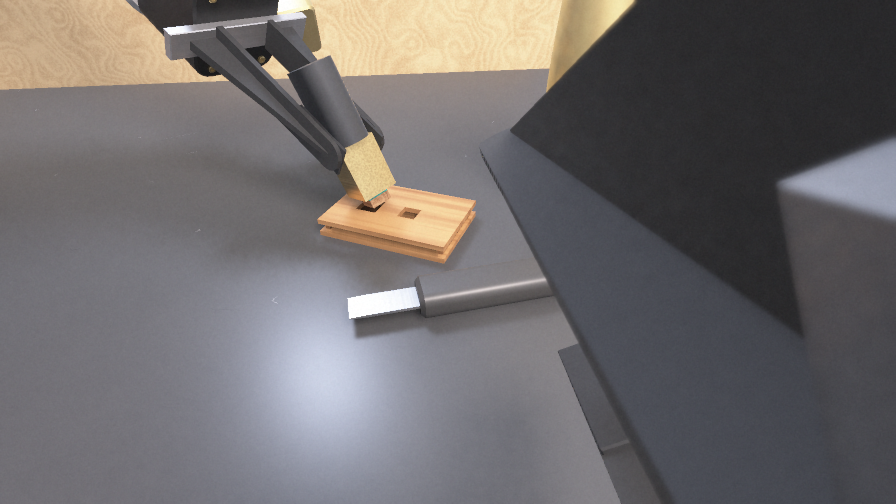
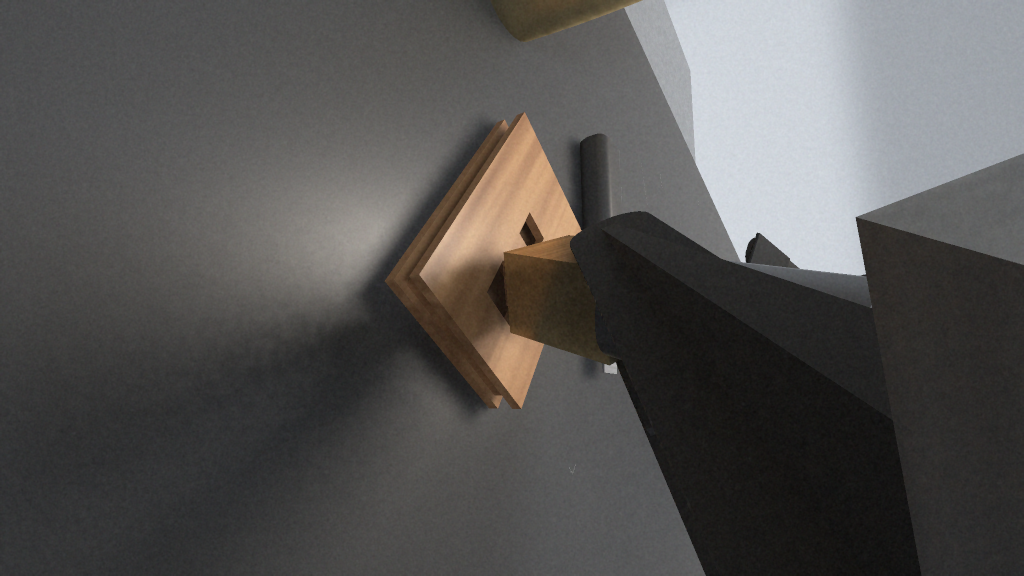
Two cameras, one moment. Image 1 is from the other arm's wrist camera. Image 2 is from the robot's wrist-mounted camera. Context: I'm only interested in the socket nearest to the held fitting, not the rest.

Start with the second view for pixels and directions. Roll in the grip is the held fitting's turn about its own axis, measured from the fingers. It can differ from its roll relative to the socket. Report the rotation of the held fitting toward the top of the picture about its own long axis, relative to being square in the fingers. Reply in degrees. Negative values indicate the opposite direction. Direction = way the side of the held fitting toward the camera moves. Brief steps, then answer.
Across its tip, its midline runs from (518, 257) to (521, 298)
Square in the fingers, that would run from (514, 259) to (525, 296)
So it's rolled about 16° toward the top of the picture
=> 16
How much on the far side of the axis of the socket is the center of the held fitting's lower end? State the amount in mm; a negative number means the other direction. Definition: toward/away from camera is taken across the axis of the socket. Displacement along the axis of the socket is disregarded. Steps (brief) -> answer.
The second view: tip at (520, 278), socket at (506, 292)
The first view: tip at (377, 201), socket at (370, 205)
Let g be the gap along the axis, d the offset away from the second view's camera, and s the offset downward in the second view
s ≈ -3.4 mm
In the second view it looks 4.5 mm out along the axis: 0.84 g + 0.54 d + 0.01 s = 4.5
In the first view it looks 1.6 mm out along the axis: 0.86 g - 0.48 d - 0.15 s = 1.6
Solving: g = 3.2 mm, d = 3.4 mm
=> 3.4
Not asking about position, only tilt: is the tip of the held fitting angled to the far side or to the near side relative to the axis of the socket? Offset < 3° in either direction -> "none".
far side
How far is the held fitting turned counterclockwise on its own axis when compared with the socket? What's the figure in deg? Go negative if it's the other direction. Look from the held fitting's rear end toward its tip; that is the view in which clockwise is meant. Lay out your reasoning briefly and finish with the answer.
Across its tip, its midline runs from (518, 257) to (521, 298)
Matched to the socket, that would run from (511, 262) to (529, 293)
So it's rolled about 30° clockwise
=> -30
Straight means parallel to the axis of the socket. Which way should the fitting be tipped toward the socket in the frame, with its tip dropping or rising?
dropping
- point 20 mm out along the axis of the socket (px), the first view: (366, 175)
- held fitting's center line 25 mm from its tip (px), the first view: (358, 164)
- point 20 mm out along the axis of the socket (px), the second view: (570, 283)
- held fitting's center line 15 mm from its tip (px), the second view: (560, 286)
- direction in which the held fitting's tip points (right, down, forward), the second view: [-0.68, -0.16, 0.72]
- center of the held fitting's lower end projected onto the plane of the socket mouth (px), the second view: (510, 279)
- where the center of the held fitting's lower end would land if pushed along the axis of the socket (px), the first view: (378, 206)
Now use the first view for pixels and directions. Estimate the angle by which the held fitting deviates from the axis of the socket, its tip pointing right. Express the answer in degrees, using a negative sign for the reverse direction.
19
